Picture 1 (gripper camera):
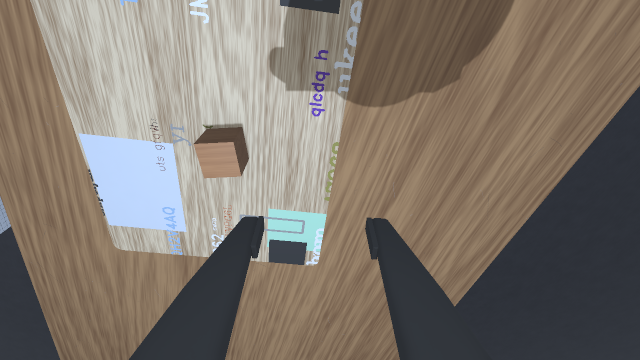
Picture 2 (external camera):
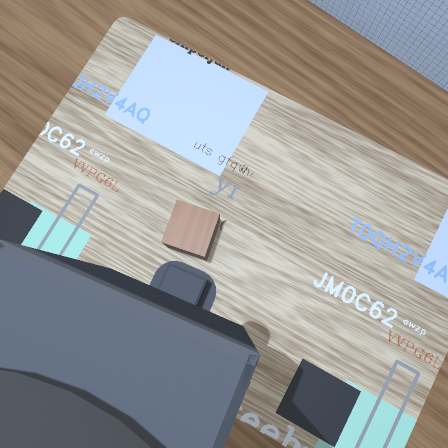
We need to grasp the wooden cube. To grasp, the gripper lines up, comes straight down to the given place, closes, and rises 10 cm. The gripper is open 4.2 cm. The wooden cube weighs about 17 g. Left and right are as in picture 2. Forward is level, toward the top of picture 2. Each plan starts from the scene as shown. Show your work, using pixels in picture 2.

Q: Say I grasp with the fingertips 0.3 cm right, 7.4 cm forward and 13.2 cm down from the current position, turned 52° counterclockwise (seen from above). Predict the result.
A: Open fingertips: (181, 219) and (208, 270)
Their height above the table: 0.7 cm
Way in: a finger hits the wooden cube at (172, 213).
Answer: A finger hits the wooden cube on the way in.

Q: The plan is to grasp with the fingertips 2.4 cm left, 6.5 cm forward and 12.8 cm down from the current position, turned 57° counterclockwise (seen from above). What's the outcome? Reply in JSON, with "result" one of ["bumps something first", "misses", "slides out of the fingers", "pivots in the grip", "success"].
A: Open fingertips: (140, 232) and (172, 281)
Their height above the table: 1.1 cm
Way in: clear.
Between the pads: nothing. They close 0.7 cm to the side of it.
Answer: {"result": "misses"}
